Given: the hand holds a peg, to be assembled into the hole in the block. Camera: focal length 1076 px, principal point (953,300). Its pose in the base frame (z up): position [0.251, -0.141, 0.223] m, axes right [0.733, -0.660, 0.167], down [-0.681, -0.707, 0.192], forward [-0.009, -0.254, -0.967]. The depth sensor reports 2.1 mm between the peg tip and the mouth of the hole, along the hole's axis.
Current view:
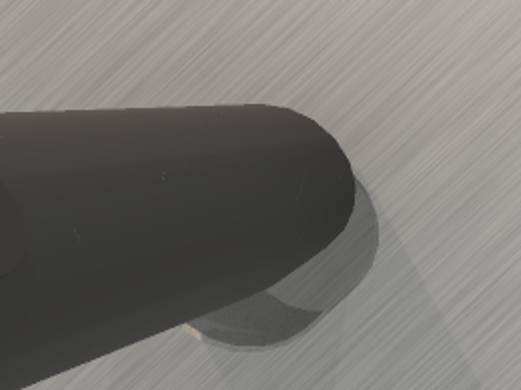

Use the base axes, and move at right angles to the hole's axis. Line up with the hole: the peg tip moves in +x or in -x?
-x

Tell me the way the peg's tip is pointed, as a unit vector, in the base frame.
[0.00, 0.00, -1.00]

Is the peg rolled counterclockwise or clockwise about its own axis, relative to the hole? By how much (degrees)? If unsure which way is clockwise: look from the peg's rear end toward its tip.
7.1° clockwise

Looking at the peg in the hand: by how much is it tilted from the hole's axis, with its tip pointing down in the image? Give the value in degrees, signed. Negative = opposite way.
0.0

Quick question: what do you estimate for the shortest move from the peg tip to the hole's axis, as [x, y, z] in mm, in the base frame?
[-4.4, -6.2, 0.0]

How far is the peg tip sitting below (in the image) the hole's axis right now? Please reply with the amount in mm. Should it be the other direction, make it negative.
-7.5

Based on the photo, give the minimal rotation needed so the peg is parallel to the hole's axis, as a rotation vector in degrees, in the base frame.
[0, 0, 0]

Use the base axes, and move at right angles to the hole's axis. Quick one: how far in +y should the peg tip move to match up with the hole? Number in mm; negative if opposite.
-6.2

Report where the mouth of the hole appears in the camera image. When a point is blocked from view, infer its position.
(264,248)

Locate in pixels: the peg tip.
(246,202)

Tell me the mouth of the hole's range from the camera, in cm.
20.5 cm

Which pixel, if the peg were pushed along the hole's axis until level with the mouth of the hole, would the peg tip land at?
(252,201)
